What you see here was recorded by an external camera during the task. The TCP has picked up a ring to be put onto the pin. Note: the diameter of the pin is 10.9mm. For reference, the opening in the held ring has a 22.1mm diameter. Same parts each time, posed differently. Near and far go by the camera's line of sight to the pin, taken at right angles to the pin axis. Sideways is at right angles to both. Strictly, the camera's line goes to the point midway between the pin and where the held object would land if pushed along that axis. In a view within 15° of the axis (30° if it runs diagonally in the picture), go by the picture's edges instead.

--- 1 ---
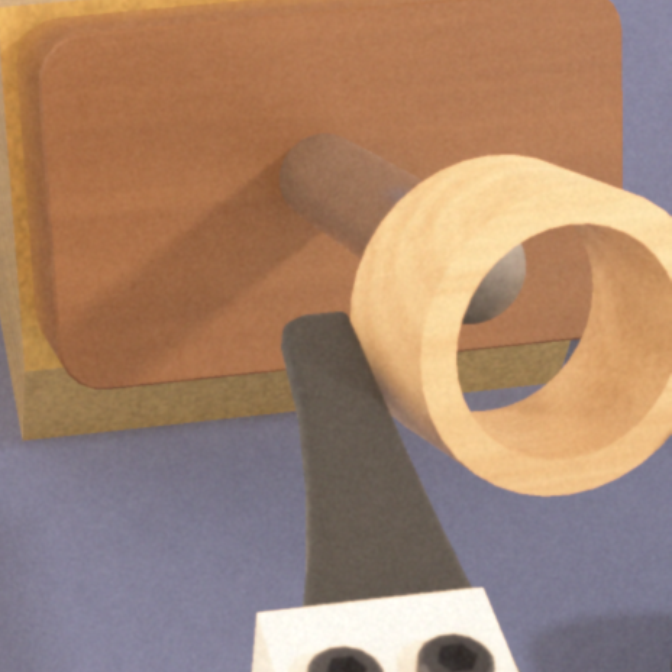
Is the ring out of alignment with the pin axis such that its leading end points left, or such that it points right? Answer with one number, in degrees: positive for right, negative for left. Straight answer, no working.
-7
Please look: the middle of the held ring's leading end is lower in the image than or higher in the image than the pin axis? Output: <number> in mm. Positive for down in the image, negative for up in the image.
+2
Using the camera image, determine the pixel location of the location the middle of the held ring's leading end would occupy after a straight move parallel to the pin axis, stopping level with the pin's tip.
(473, 292)
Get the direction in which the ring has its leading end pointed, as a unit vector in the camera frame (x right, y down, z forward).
[-0.23, -0.28, 0.93]

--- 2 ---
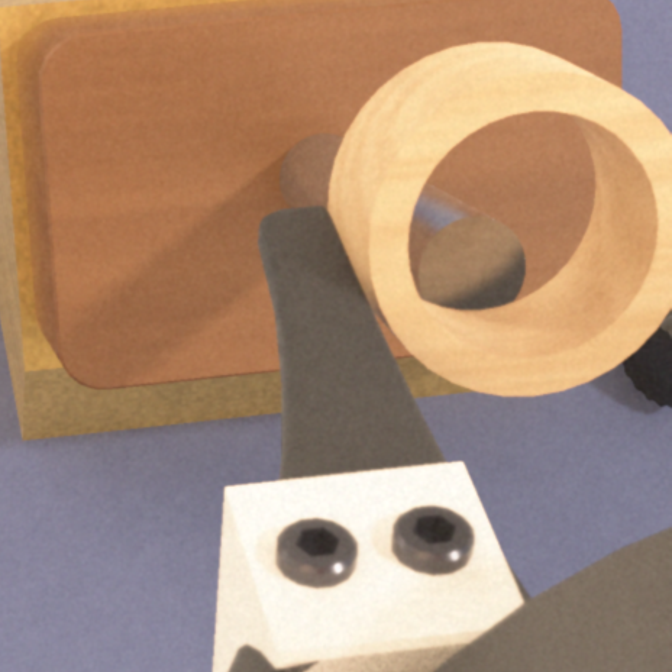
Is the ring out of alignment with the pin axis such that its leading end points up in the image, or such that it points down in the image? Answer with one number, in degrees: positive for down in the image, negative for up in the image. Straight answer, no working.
-3
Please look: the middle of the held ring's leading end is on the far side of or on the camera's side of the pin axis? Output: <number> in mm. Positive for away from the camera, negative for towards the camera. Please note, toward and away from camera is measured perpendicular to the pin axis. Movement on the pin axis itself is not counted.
-7
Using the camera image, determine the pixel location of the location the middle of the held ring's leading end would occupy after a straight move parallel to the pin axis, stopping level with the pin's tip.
(447, 179)
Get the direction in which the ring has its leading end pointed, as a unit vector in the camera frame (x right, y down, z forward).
[-0.07, -0.31, 0.95]

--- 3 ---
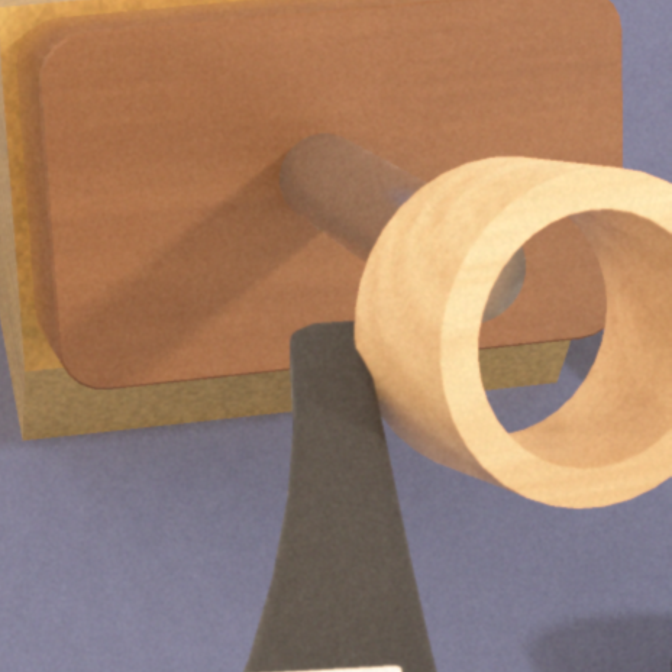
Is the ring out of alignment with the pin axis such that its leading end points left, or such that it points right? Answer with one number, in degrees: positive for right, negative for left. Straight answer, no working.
-10
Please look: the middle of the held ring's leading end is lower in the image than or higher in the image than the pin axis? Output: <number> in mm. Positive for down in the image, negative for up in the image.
0
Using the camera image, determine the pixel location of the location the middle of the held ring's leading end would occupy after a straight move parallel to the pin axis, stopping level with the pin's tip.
(437, 275)
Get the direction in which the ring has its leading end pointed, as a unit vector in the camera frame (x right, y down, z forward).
[-0.28, -0.17, 0.95]

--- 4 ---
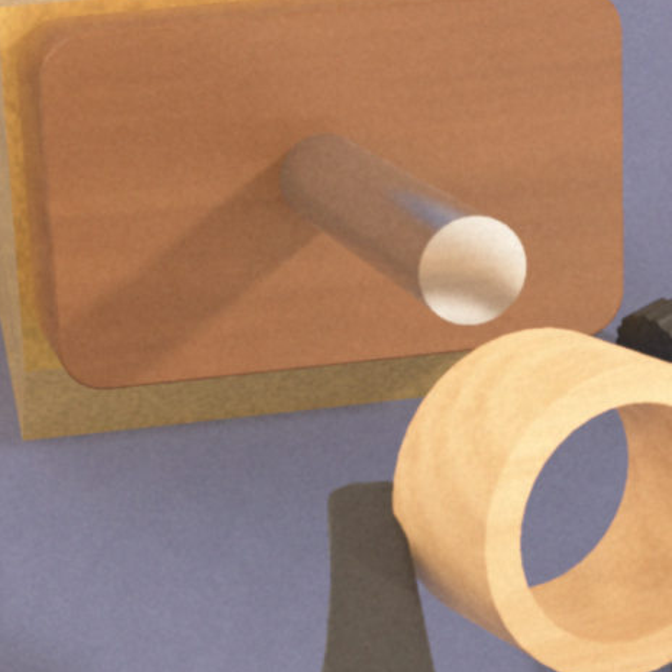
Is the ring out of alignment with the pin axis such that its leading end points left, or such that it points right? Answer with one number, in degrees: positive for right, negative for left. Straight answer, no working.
-12
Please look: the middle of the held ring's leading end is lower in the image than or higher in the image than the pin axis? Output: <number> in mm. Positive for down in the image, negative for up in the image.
+17
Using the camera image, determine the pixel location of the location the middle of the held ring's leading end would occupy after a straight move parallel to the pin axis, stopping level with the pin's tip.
(478, 436)
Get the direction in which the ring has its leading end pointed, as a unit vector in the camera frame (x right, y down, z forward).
[-0.32, -0.23, 0.92]

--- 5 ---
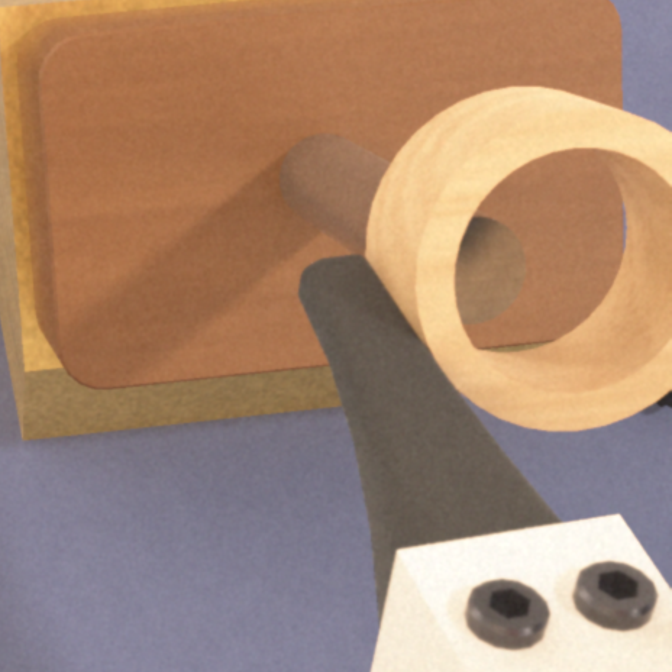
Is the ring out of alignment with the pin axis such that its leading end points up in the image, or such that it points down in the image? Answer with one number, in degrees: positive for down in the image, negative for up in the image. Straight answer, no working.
0
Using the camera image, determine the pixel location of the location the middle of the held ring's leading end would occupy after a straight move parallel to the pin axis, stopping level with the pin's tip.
(485, 223)
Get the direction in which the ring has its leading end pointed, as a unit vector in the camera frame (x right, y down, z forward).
[-0.11, -0.26, 0.96]

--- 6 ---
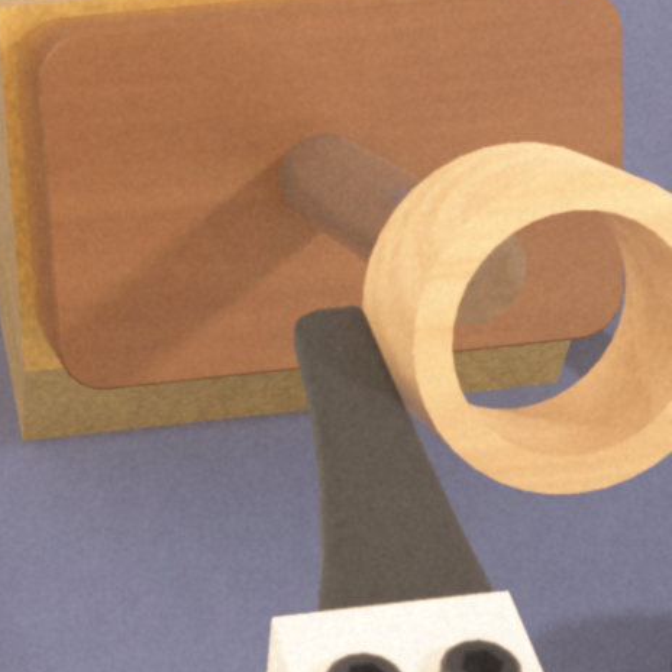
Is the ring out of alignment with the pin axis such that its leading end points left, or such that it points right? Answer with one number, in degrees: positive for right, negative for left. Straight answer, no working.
0
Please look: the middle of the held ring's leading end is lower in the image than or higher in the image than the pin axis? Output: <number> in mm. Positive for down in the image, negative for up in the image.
0
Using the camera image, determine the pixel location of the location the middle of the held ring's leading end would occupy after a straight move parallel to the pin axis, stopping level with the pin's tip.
(472, 270)
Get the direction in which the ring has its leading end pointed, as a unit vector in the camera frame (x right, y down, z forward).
[-0.11, -0.26, 0.96]

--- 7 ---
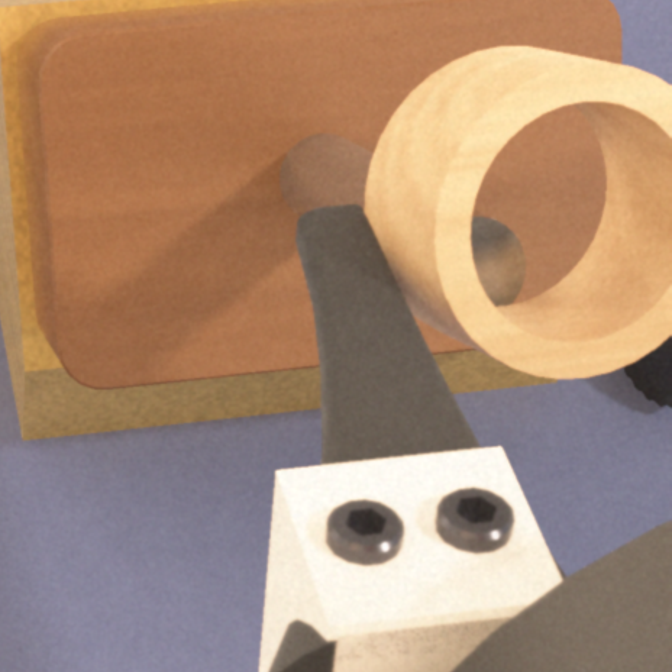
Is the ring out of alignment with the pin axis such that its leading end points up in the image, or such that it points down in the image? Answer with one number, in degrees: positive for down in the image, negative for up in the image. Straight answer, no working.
+4
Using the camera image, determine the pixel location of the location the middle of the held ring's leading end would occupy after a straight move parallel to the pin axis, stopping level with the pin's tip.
(496, 192)
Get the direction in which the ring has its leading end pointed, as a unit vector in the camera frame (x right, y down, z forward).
[-0.23, -0.25, 0.94]

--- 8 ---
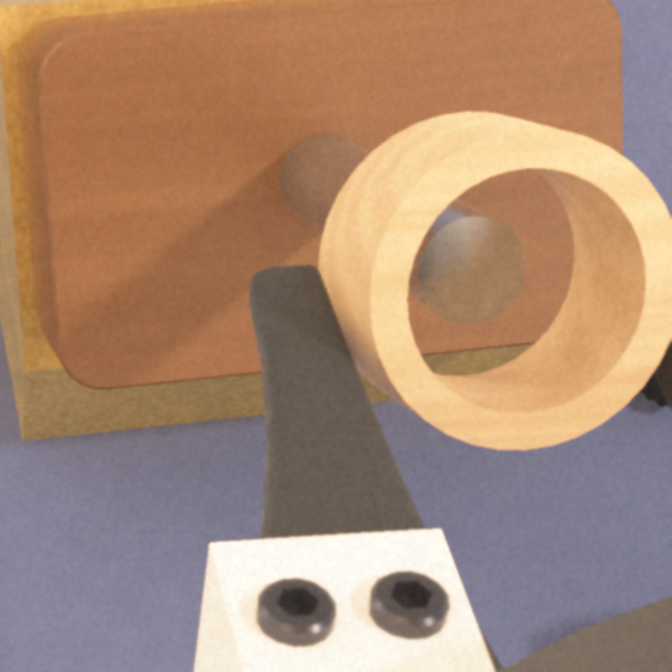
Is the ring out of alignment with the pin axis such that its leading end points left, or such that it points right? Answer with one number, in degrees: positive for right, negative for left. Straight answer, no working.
-2
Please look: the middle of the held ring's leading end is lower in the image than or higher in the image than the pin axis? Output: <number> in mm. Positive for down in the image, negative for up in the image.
-2
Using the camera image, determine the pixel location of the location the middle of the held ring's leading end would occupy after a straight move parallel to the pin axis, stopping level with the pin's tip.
(443, 250)
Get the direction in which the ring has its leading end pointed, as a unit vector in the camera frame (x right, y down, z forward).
[-0.14, -0.22, 0.97]
